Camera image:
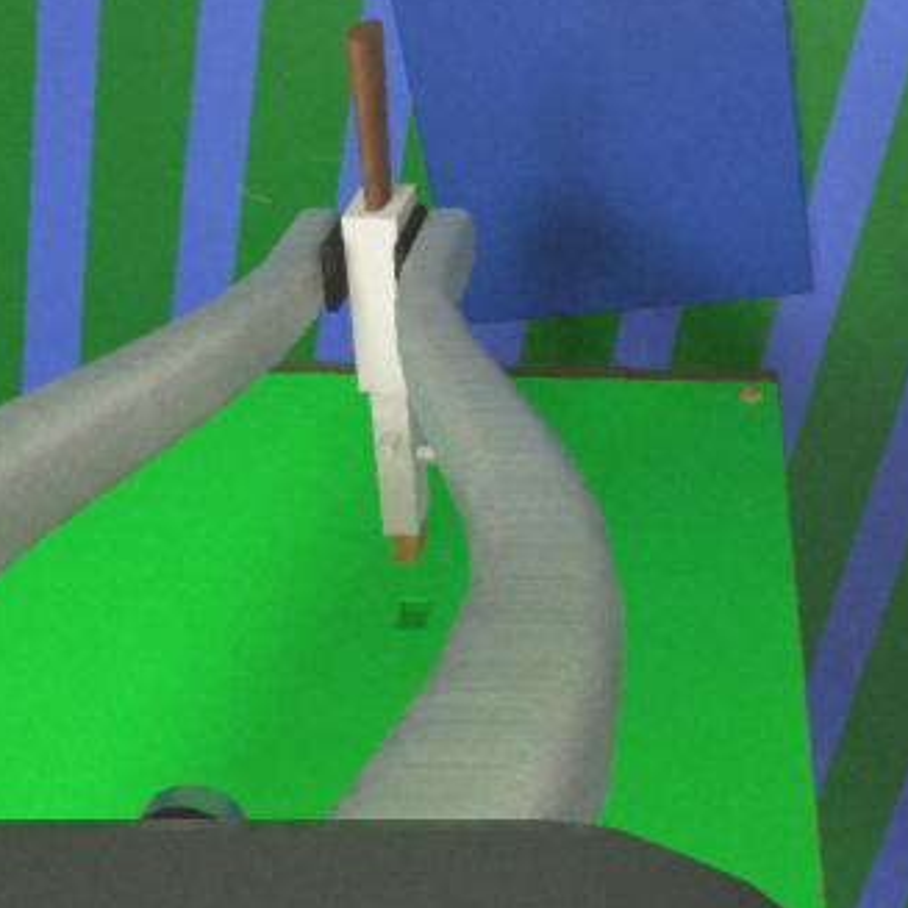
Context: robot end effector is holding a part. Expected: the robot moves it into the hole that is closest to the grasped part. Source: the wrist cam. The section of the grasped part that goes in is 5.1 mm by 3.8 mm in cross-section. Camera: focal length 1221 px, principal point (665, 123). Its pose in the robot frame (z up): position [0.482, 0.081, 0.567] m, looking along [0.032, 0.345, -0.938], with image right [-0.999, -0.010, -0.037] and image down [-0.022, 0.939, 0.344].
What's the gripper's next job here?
It's lined up and straight, so push it straight in.
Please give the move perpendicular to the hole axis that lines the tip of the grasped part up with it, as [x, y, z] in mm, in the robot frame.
[0.3, 0.0, 0.0]
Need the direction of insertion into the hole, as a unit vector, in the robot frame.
[-0.01, 1.00, 0.00]
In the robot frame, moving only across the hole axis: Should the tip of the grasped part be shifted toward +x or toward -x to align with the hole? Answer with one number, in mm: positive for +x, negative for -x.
+0.3
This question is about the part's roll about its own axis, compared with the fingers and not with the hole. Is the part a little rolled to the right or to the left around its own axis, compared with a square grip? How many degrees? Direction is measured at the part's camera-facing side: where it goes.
Hard to tell from this view: probably between 11° left and 17° right. A closer look or another angle would help.
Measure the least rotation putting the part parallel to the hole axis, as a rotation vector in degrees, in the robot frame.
[0, 0, 0]
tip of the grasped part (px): (410, 551)
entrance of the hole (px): (413, 613)
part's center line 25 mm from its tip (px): (397, 408)
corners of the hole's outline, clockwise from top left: (403, 599), (432, 600), (424, 628), (394, 627)
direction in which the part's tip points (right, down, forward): [0.00, 0.94, 0.34]
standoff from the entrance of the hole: 11.6 mm
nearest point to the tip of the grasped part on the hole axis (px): (408, 551)
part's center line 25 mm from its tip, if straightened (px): (397, 408)
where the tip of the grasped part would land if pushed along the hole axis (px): (415, 613)
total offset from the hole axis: 0.3 mm
